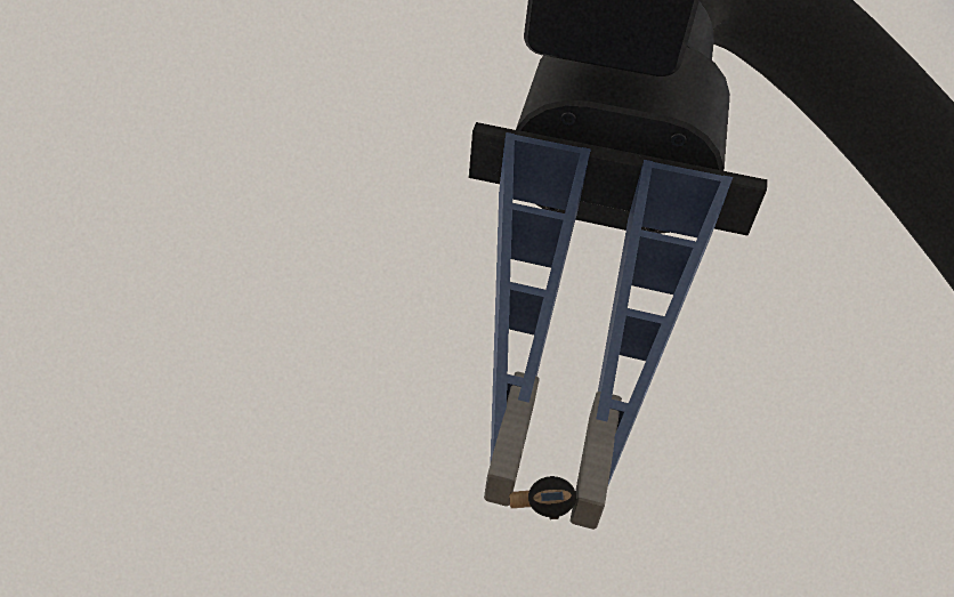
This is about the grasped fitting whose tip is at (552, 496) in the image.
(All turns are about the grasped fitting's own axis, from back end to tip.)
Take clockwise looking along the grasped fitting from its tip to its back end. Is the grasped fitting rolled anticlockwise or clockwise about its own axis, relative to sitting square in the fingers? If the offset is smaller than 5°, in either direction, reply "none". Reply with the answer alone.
Anticlockwise
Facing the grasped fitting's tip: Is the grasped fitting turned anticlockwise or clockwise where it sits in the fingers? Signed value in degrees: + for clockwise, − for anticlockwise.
-19
